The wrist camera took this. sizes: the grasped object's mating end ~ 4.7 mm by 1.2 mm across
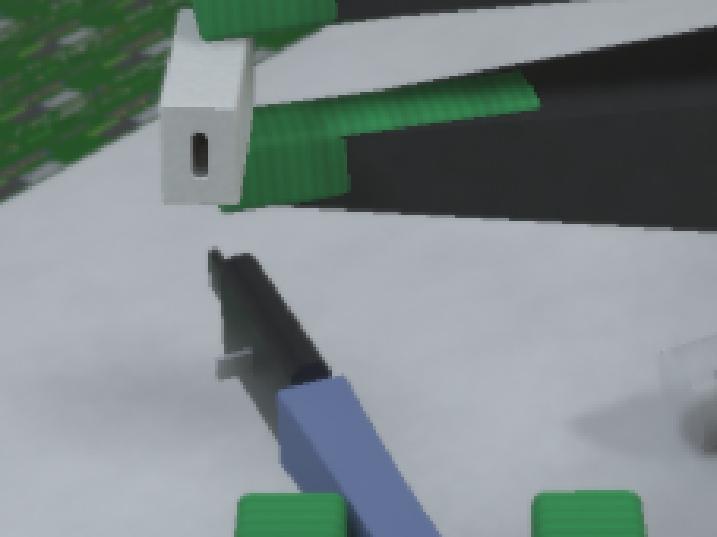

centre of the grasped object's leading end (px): (214, 267)
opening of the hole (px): (199, 155)
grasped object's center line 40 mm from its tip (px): (374, 516)
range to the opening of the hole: 23.4 cm
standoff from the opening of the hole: 16.5 mm
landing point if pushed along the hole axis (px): (227, 186)

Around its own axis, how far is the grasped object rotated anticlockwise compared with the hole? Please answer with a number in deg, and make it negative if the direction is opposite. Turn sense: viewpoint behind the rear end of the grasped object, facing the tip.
2

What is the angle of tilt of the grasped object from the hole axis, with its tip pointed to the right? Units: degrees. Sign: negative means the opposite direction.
-23

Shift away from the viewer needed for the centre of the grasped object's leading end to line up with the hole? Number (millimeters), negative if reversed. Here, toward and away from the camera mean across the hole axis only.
-2.9

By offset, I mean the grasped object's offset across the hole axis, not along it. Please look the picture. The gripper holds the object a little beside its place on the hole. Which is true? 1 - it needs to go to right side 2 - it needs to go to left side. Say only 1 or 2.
2
